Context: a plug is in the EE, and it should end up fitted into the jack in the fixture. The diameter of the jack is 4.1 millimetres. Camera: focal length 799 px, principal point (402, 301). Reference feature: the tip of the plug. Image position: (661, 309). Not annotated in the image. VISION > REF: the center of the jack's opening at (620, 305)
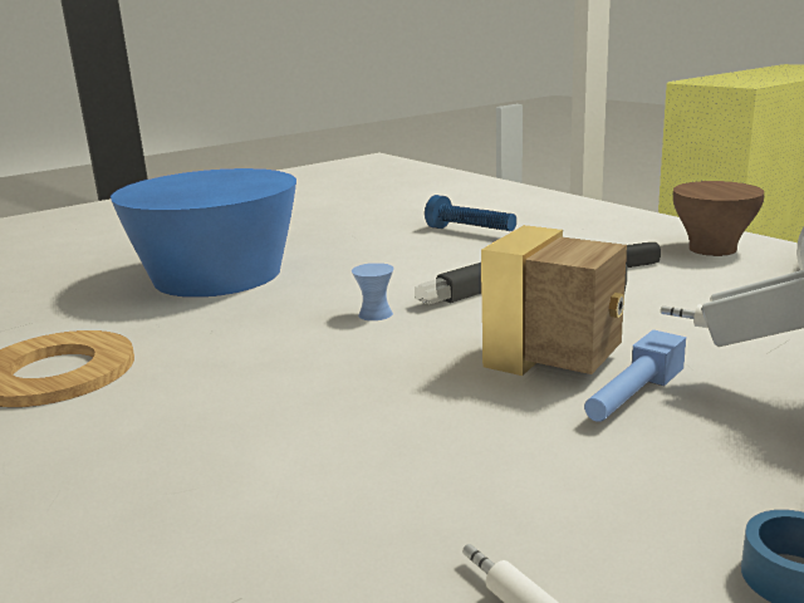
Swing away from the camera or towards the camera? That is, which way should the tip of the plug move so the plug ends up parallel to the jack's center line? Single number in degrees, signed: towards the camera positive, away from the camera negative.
0

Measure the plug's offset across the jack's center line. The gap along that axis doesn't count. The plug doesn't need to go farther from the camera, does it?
No, it doesn't.

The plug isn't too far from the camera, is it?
Yes, it is.

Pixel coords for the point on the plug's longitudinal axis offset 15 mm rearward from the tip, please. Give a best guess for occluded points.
(699, 315)

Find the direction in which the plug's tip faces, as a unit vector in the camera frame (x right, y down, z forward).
[-0.83, -0.16, 0.53]

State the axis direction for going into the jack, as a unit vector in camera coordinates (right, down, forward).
[-0.83, -0.16, 0.53]

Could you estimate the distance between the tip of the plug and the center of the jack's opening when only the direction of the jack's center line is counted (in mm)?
14 mm

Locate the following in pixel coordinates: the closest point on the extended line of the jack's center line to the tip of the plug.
(655, 311)

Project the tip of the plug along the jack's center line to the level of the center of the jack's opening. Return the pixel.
(626, 304)

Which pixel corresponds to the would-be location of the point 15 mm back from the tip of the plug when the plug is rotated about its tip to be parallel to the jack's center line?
(699, 315)

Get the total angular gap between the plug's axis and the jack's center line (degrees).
0 degrees
